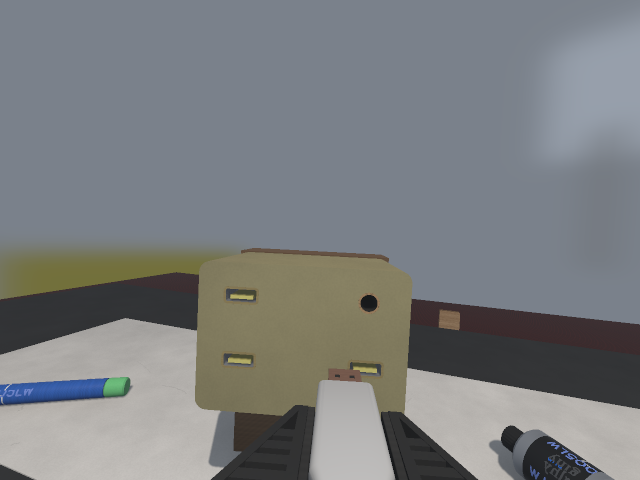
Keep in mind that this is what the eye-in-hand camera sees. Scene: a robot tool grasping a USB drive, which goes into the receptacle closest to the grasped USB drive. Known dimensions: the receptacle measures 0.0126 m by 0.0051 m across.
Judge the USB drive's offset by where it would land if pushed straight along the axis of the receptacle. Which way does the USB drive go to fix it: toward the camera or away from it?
Away from the camera, 1.8 mm.
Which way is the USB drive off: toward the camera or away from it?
Toward the camera, 1.8 mm.
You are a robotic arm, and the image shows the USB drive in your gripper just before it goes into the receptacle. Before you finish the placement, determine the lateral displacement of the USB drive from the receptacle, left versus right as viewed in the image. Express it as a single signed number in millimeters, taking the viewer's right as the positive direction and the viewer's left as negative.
-8.6 mm
